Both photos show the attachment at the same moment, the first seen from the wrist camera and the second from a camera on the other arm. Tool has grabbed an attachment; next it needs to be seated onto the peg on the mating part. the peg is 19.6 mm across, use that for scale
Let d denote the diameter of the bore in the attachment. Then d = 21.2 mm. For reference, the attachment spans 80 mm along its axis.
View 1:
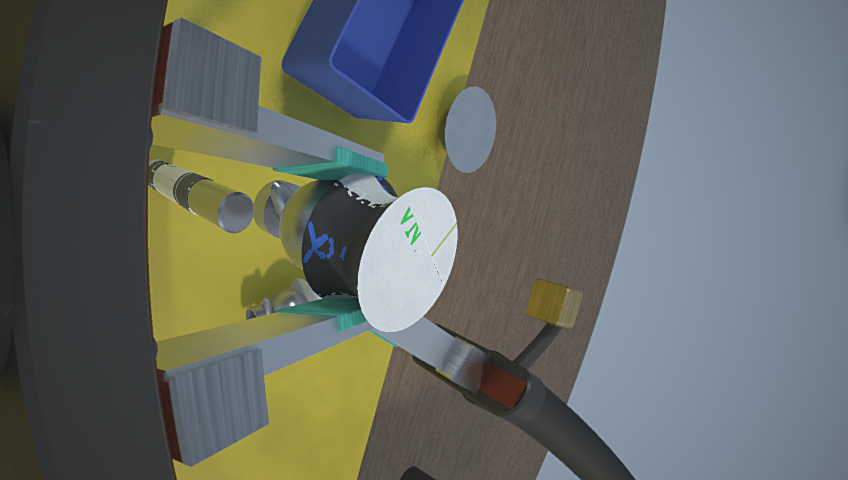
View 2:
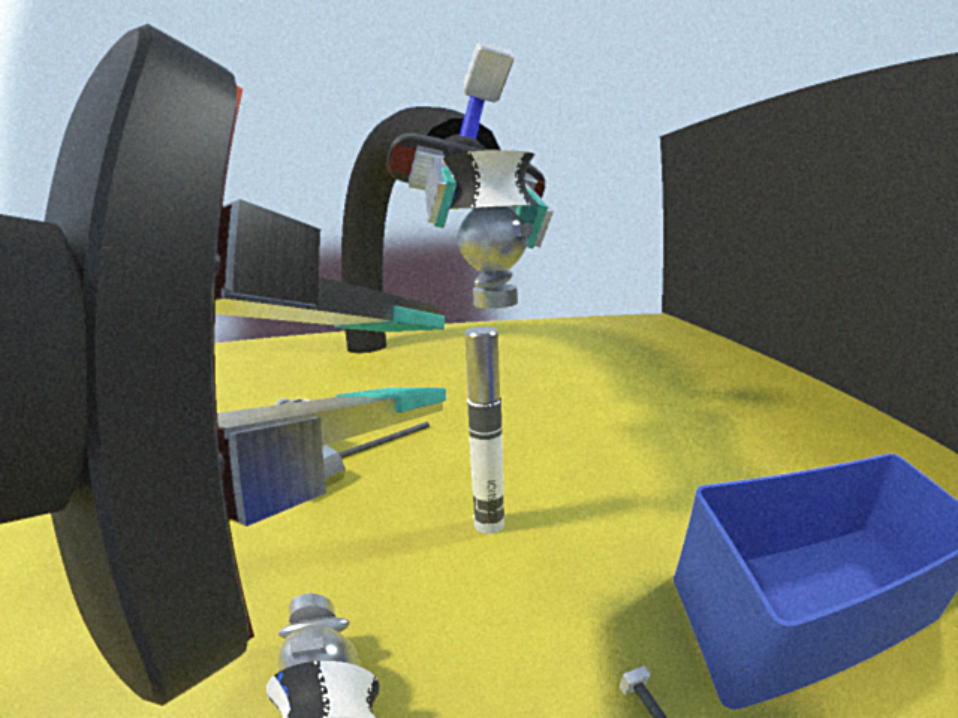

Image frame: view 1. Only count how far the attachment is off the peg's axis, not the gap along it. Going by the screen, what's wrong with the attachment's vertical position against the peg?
It's high

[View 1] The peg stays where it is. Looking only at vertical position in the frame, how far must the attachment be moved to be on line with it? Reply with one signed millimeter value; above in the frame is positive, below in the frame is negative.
-9.6 mm

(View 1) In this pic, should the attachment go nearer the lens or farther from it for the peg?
Nearer

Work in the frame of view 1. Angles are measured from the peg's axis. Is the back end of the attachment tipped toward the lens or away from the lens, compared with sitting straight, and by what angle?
Away from the lens, 3°

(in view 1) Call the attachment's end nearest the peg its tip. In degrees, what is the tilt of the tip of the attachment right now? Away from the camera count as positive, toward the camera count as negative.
-3°

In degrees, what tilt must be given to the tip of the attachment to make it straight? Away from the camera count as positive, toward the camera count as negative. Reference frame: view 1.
+3°
